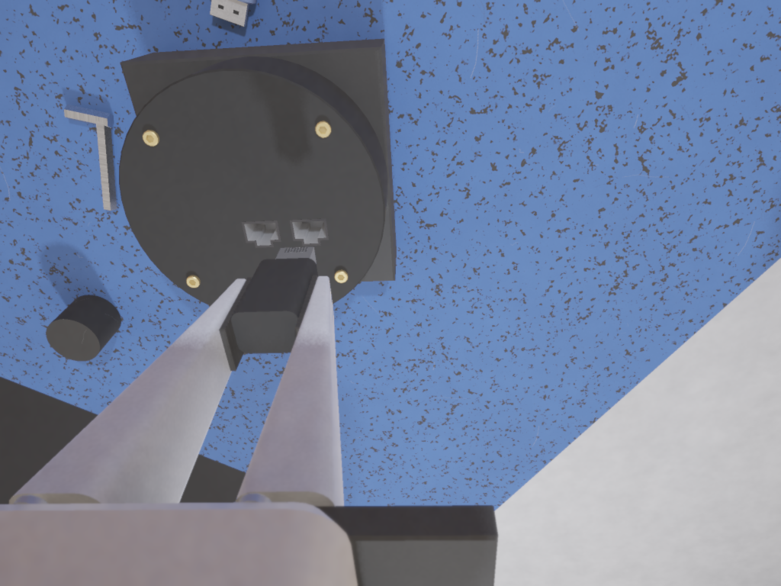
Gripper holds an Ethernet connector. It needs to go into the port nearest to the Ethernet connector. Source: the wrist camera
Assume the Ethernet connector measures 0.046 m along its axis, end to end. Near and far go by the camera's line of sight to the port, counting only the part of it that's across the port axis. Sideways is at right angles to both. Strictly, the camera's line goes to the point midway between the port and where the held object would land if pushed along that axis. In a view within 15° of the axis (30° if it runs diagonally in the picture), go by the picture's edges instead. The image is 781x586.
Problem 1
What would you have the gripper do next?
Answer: It's lined up and straight, so push it straight in.
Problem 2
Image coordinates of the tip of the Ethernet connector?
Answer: x=298, y=255
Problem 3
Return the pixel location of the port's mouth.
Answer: x=309, y=230
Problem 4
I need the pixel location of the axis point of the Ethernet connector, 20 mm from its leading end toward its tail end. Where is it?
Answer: x=287, y=284
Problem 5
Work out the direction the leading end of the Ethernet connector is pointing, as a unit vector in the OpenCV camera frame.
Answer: [0.03, -0.52, 0.85]
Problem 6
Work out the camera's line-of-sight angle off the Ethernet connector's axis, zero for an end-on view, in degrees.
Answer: 30
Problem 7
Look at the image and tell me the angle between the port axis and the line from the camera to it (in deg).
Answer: 27
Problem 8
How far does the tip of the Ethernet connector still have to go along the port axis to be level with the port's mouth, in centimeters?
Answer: 2.12 cm
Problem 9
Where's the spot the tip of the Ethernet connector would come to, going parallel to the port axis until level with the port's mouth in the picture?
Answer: x=308, y=230
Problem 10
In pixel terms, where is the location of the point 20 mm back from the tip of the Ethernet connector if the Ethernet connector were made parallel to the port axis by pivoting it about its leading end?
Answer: x=287, y=284
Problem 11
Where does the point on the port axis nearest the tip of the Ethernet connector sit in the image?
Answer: x=299, y=255
